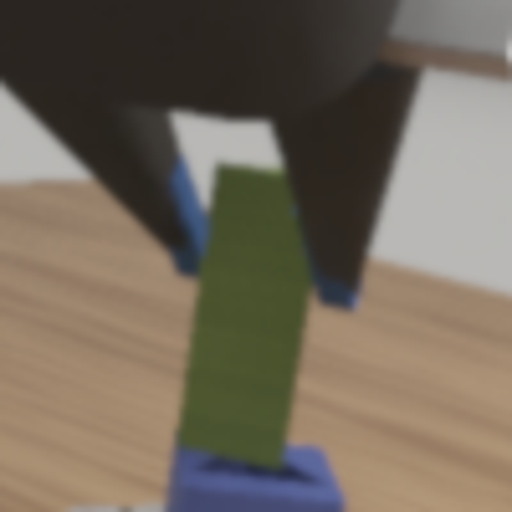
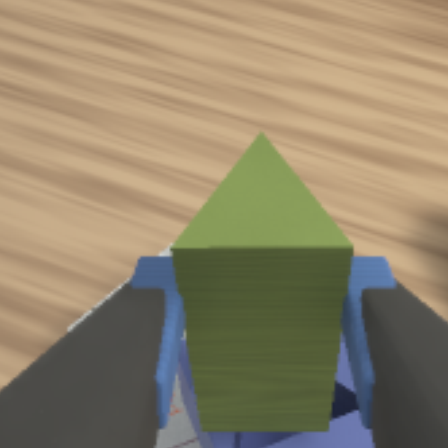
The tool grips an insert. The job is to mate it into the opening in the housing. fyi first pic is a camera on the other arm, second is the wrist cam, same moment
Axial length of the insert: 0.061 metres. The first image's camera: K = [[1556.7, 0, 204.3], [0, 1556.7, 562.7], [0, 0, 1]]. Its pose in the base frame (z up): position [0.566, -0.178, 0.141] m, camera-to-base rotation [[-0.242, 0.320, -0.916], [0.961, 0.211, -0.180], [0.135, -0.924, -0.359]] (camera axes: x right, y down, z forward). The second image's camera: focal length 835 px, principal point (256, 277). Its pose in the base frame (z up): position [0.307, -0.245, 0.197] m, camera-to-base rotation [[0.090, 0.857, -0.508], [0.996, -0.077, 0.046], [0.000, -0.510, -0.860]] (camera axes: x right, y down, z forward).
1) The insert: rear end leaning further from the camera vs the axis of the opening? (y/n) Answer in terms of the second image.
Yes
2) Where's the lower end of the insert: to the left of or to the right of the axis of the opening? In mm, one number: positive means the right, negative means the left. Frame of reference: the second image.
-4.0
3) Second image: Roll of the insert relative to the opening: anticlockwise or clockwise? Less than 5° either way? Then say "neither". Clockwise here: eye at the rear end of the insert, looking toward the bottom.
Clockwise
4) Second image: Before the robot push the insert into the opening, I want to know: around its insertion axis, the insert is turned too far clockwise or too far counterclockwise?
Too far clockwise
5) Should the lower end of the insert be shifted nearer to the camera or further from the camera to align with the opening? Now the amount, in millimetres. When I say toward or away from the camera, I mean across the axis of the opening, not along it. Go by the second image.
Further, 2.3 mm
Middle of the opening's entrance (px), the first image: (256, 465)
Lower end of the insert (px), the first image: (238, 452)
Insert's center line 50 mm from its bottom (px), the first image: (273, 222)
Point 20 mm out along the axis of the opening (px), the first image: (270, 378)
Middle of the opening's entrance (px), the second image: (284, 394)
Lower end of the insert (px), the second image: (264, 398)
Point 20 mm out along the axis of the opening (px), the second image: (288, 351)
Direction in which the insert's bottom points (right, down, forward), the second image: [0.01, 0.56, 0.83]
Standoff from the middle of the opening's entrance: 2.6 mm
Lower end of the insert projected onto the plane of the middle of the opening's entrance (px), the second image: (264, 403)
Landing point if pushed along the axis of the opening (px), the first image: (236, 463)
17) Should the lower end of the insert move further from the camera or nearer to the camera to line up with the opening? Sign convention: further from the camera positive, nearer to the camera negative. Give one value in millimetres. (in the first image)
0.9
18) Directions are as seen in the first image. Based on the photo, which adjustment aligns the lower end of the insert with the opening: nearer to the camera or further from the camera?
Further
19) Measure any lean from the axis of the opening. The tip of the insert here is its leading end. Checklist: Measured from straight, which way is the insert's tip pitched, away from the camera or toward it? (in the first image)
The tip is pitched 4° toward the camera.
